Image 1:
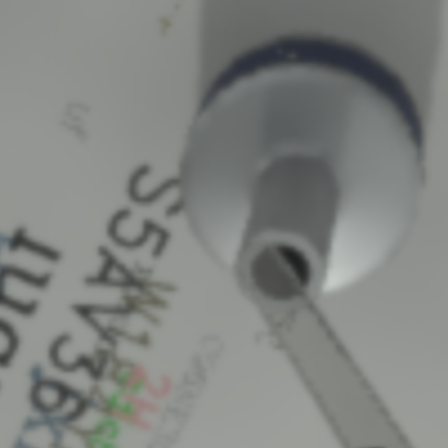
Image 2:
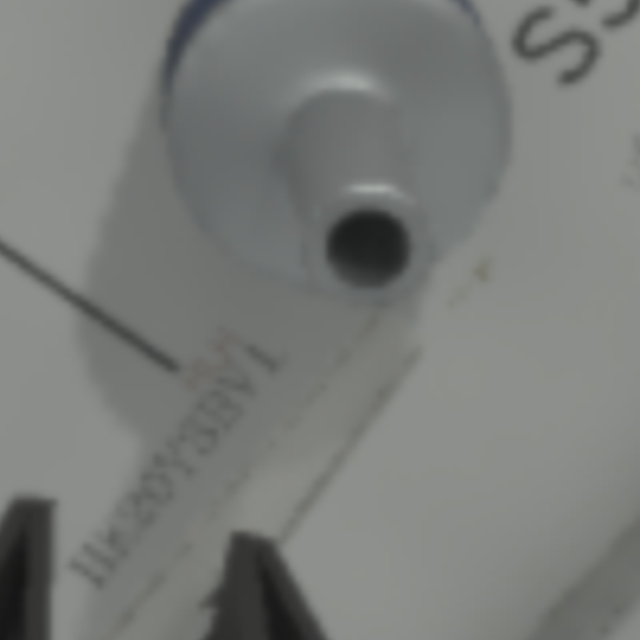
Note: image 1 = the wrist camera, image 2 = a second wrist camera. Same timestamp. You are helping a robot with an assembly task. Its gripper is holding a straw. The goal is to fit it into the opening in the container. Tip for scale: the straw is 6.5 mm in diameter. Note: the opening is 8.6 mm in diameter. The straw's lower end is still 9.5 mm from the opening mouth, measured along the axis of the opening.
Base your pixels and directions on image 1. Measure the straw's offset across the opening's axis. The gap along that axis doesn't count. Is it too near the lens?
Yes
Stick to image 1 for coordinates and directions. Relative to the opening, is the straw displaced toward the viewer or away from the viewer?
Toward the viewer
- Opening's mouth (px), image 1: (280, 272)
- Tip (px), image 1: (256, 262)
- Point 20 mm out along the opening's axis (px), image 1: (267, 334)
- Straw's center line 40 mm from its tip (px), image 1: (344, 397)
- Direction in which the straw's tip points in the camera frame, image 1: [-0.35, -0.26, 0.90]
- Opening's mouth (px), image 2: (368, 248)
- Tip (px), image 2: (388, 343)
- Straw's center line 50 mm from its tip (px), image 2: (232, 544)
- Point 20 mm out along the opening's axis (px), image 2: (388, 331)
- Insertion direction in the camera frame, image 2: [0.00, -0.24, 0.97]
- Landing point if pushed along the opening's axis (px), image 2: (379, 304)
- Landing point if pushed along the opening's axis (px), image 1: (263, 235)
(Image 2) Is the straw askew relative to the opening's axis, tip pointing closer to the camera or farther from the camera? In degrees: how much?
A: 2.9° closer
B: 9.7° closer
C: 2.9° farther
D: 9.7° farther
D
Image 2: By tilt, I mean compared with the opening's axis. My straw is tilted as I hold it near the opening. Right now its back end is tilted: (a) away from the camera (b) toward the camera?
b
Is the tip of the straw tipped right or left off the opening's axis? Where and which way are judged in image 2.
Right
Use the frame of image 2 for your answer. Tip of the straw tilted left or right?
Right
